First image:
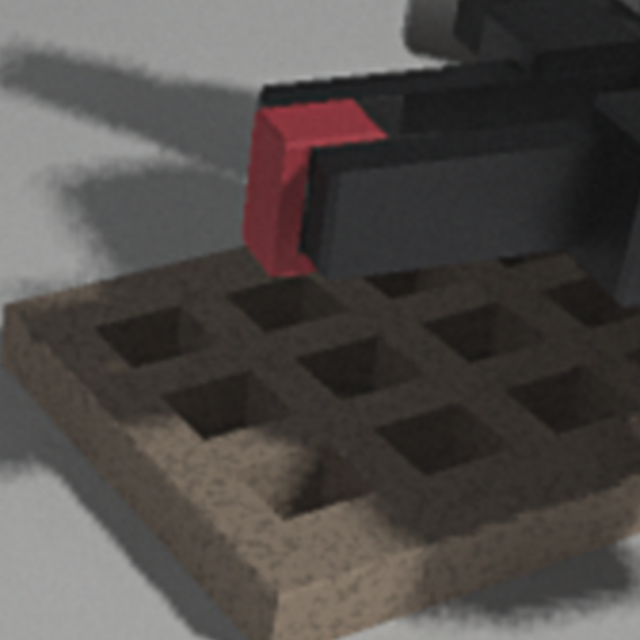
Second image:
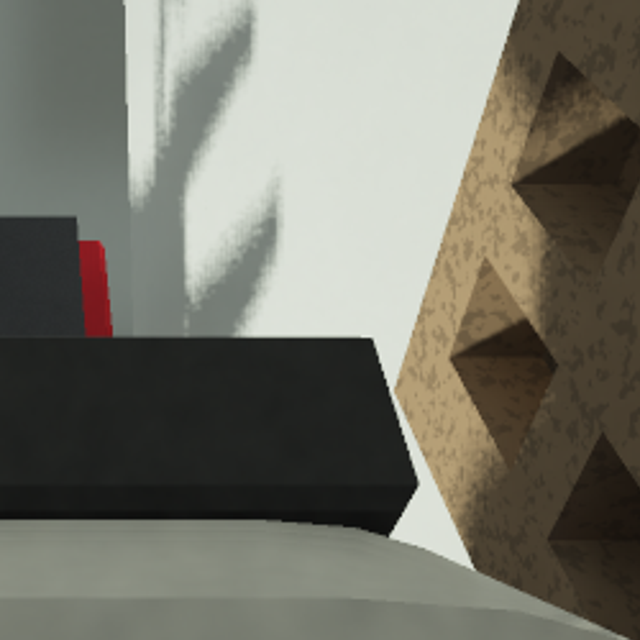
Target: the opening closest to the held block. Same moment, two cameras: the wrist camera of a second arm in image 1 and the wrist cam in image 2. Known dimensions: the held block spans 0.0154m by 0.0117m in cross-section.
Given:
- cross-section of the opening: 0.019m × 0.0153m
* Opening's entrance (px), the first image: [305, 480]
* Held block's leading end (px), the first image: [303, 254]
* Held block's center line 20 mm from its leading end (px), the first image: [319, 127]
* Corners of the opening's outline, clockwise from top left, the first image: [232, 470], [327, 441], [379, 490], [283, 521]
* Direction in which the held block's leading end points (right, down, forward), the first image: [-0.04, 0.76, 0.65]
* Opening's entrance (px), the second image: [497, 360]
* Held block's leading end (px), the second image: [105, 322]
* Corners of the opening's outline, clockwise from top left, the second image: [485, 254], [558, 364], [510, 472], [448, 357]
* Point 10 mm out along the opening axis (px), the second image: [407, 360]
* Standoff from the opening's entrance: 43.0 mm
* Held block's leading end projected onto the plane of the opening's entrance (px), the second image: [476, 322]
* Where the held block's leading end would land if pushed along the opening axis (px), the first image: [272, 489]

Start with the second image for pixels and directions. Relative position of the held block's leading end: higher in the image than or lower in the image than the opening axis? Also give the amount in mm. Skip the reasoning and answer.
Higher, 4.3 mm

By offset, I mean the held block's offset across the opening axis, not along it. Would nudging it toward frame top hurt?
Yes

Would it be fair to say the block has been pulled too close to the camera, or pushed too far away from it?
pushed

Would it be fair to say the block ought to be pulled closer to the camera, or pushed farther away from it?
pulled

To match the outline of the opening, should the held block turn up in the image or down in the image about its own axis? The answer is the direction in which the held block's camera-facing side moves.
Up
